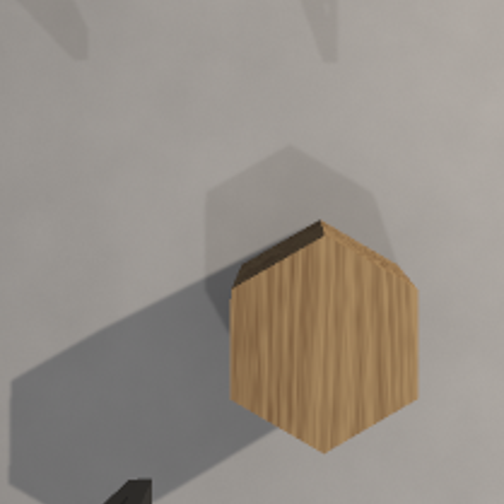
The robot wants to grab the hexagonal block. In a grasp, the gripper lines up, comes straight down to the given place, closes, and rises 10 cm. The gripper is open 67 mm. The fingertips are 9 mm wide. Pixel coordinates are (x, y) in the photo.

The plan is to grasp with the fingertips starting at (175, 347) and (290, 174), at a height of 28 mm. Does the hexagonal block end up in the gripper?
No.
